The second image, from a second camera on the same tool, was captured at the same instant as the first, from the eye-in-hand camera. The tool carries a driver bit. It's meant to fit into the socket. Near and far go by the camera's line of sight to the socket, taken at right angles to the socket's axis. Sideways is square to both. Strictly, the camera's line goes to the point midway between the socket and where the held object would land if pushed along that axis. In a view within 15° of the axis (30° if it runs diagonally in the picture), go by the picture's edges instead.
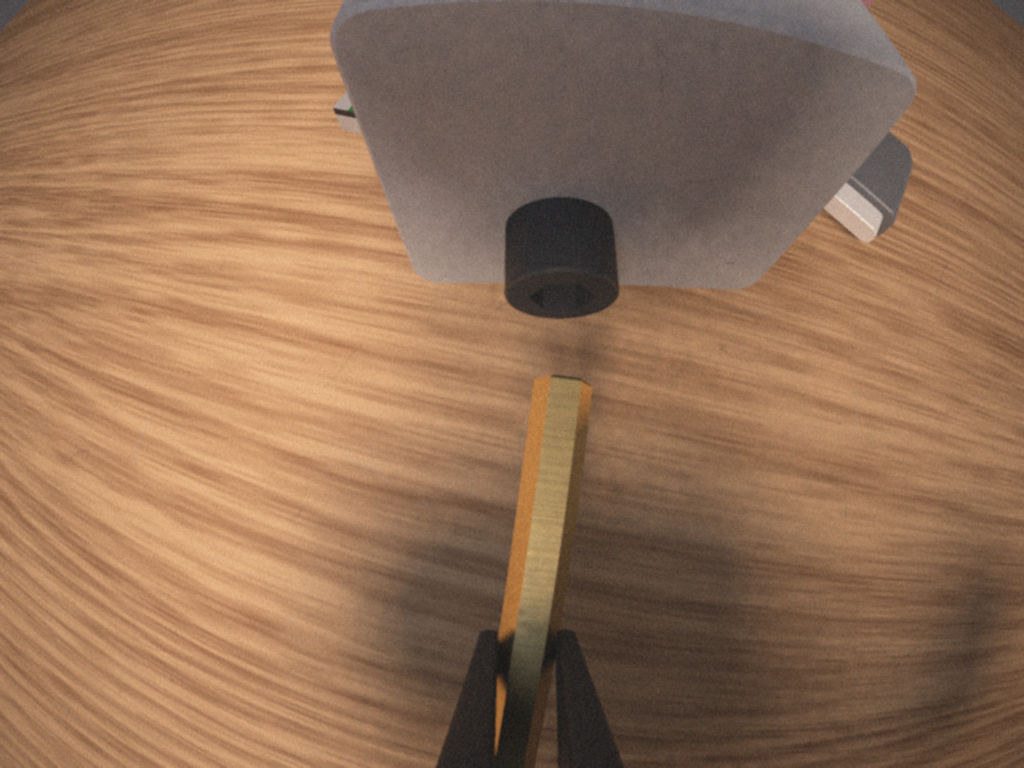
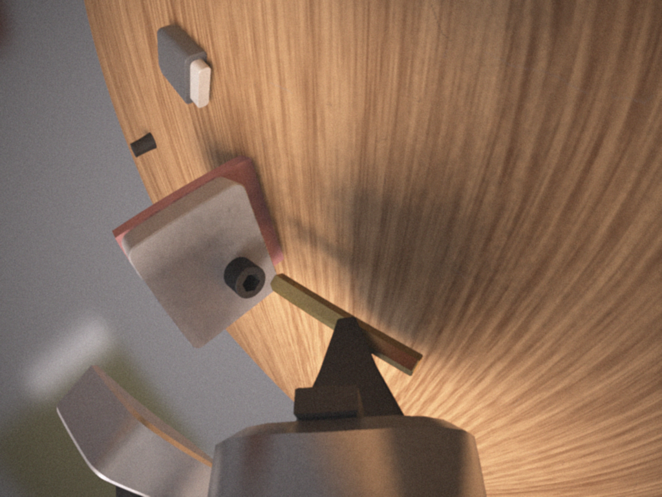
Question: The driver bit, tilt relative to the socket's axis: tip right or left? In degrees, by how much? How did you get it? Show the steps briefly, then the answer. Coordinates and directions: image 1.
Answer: Tip at (563, 380)
50 mm back along its center line: (518, 697)
If it were straight, that would be at (562, 710)
The difference has a component of 45.5 px left
At about 6.68 px/mm, that's 45.5 / 6.68 = 6.8 mm
Its tail end leans asin(6.8 / 50) = 8° that way, so its tip points right
Final answer: right, 8°
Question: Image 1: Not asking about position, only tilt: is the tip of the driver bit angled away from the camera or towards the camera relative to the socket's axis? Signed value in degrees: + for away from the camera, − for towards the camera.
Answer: -5
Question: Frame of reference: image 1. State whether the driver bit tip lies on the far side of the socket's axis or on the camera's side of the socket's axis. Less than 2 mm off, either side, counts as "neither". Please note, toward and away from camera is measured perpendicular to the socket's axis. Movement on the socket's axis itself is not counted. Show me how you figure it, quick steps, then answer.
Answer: Image 1: tip at (563, 380), socket at (562, 297)
Image 2: tip at (276, 281), socket at (251, 282)
Let g be the gap along the axis, d the offset away from image 1's camera, and s the offset to the right in image 1
s ≈ -0.1 mm
In image 1 it looks 12.4 mm out along the axis: 0.91 g + 0.43 d = 12.4
In image 2 it looks -7.5 mm across the axis (down is positive): -0.97 d - 0.25 s = -7.5
Solving: g = 10.0 mm, d = 7.8 mm
Final answer: far side
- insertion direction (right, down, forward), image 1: [0.01, -0.96, 0.27]
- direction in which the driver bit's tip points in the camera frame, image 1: [0.13, -0.97, 0.18]
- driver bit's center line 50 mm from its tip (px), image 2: (371, 339)
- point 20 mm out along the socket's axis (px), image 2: (277, 303)
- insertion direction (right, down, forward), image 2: [-0.70, -0.34, 0.63]
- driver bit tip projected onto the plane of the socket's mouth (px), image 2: (263, 272)
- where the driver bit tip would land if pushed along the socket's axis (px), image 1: (562, 318)
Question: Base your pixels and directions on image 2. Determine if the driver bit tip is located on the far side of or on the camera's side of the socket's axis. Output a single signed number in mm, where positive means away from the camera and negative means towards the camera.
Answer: +2.3
